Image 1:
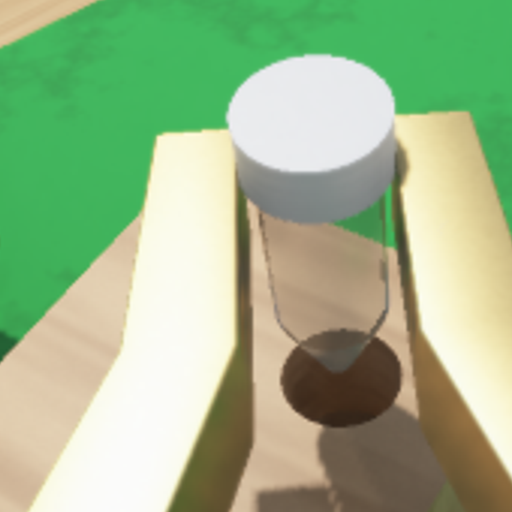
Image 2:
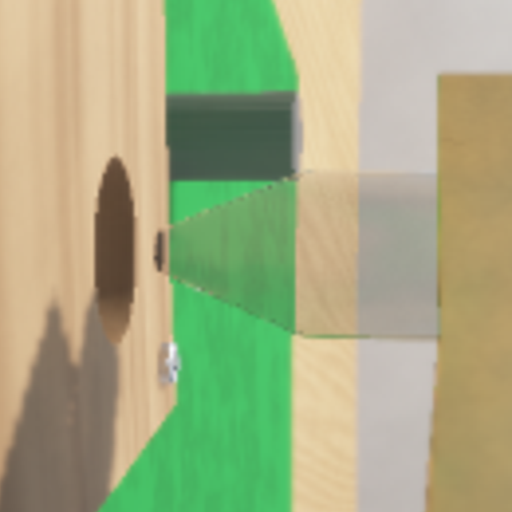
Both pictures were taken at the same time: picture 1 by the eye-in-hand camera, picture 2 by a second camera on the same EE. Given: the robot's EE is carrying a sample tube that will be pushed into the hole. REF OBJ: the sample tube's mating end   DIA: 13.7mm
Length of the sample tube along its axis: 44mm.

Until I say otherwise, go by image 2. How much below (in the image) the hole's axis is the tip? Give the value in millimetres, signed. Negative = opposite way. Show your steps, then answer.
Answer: Tip at (158, 250), hole at (116, 250)
Gap along the axis ≈ 3.8 mm
Pushed straight in, it lands at (115, 250)
Its miss has a component of 0.3 px toward the top of the picture
Scale that way ≈ 12.0 px/mm
Offset = 0.3 / 12.0 = 0.0 mm
Final answer: 0.0
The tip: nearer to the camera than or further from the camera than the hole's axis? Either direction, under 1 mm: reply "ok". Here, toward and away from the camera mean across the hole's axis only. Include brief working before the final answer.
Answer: Image 2: tip at (158, 250), hole at (116, 250)
Image 1: tip at (338, 361), hole at (341, 376)
Let g be the gap along the axis, d the offset away from image 2's camera, and s the offset downward in image 2
s ≈ 0.0 mm
In image 2 it looks 3.6 mm out along the axis: 0.97 g + 0.23 d = 3.6
In image 1 it looks -0.3 mm across the axis (right is positive): 0.69 d + 0.73 s = -0.3
Solving: g = 3.8 mm, d = -0.4 mm
Final answer: ok
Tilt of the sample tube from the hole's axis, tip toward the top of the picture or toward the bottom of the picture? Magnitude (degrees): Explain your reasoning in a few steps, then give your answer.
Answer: Tip at (158, 250)
20 mm back along its center line: (397, 255)
If it were straight, that would be at (398, 250)
The difference has a component of 5.3 px toward the bottom of the picture
At about 12.23 px/mm, that's 5.3 / 12.23 = 0.4 mm
Its back end leans asin(0.4 / 20) = 1° that way, so its tip points toward the top of the picture
Final answer: 1° up
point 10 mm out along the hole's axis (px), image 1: (337, 328)
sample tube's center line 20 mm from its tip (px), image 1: (327, 262)
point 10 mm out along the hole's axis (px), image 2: (233, 251)
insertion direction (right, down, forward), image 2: [-1.00, 0.00, -0.05]
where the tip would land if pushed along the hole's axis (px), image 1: (339, 378)
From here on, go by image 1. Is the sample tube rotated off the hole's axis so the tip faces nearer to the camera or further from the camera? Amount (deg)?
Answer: 3° further
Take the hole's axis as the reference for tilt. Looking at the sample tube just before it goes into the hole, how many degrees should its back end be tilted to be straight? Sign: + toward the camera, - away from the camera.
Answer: -3°
